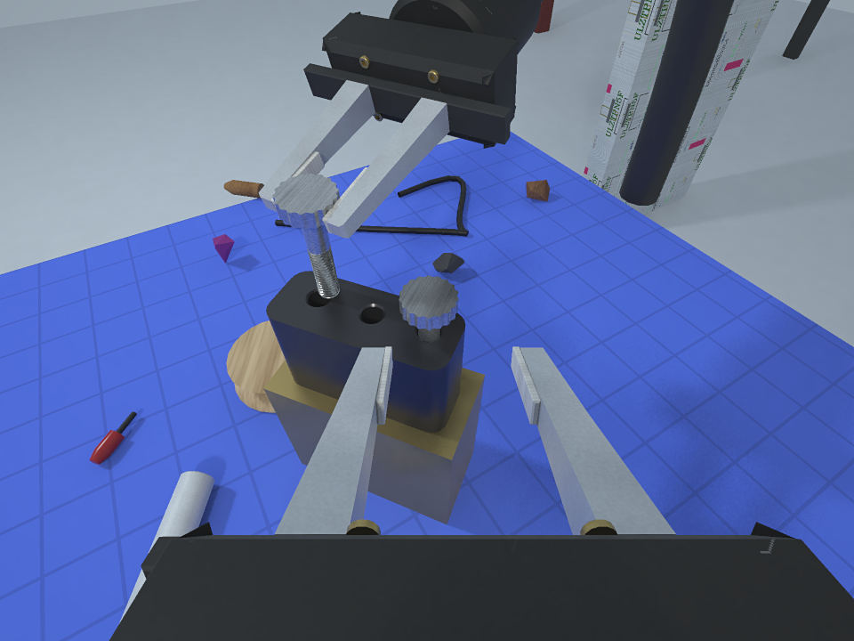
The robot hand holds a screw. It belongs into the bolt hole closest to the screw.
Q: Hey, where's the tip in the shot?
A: (329, 291)
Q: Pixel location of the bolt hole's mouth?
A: (319, 297)
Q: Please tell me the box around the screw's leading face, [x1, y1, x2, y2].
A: [319, 283, 339, 299]
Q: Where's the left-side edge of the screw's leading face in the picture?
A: (319, 293)
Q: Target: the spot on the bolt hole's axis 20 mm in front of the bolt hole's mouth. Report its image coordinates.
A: (310, 265)
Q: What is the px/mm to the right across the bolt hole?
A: 2.2
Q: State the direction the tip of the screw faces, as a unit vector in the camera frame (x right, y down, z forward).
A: [-0.02, 0.60, 0.80]
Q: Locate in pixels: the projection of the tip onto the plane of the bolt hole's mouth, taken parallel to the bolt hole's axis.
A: (330, 293)
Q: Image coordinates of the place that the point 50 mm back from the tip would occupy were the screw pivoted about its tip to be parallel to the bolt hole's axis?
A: (307, 198)
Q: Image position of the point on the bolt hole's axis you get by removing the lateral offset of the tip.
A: (318, 295)
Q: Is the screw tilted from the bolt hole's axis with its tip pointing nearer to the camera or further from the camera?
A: further
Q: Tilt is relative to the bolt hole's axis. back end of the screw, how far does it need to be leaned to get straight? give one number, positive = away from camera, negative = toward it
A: +5.4°
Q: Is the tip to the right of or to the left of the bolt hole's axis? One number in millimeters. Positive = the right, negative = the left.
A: 5
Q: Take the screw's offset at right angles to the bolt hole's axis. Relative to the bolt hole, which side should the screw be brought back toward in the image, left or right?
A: Left
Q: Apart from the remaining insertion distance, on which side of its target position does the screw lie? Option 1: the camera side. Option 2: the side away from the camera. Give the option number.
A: 2
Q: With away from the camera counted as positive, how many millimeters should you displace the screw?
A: -1 mm
